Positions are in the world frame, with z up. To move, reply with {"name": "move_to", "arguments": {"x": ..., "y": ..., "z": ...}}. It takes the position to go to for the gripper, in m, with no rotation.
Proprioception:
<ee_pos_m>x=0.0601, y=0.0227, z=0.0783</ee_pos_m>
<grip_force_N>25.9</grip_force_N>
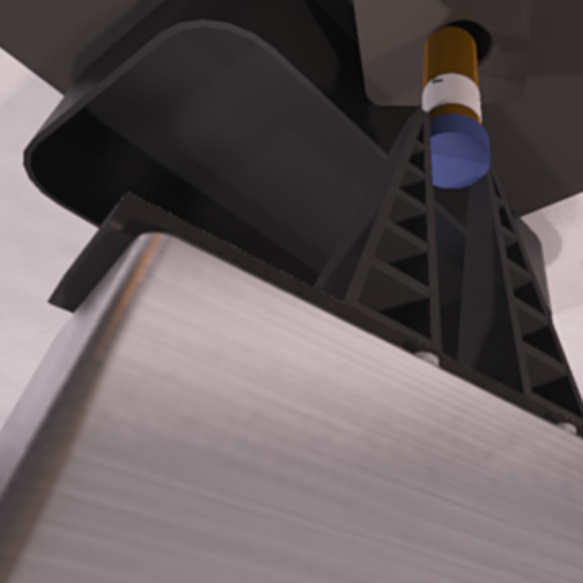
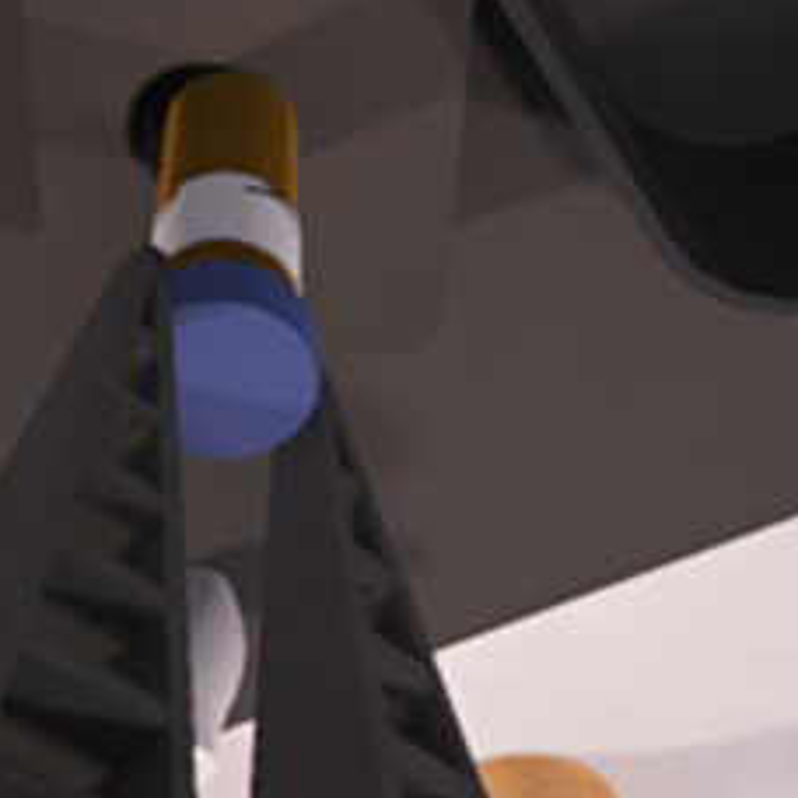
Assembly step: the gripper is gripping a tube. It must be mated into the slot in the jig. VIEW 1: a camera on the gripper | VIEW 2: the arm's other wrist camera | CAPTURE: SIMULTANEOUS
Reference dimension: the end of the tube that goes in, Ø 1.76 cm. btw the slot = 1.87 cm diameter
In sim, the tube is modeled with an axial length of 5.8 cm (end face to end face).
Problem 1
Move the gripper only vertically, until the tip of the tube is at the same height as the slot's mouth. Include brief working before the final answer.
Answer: Now at x=0.0601, y=0.0227, z=0.0783
Move by x=0.0000, y=0.0000, z=-0.0002
x: 0.0601 + 0.0000 = 0.0601
y: 0.0227 + 0.0000 = 0.0227
z: 0.0783 - 0.0002 = 0.0781
Final answer: {"name": "move_to", "arguments": {"x": 0.0601, "y": 0.0227, "z": 0.0781}}
